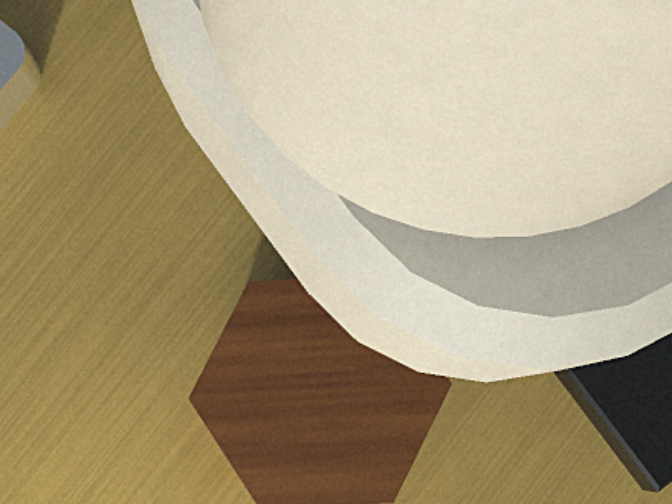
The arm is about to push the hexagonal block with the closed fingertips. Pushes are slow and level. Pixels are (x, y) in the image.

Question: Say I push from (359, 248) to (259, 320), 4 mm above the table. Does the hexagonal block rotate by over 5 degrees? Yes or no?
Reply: Yes
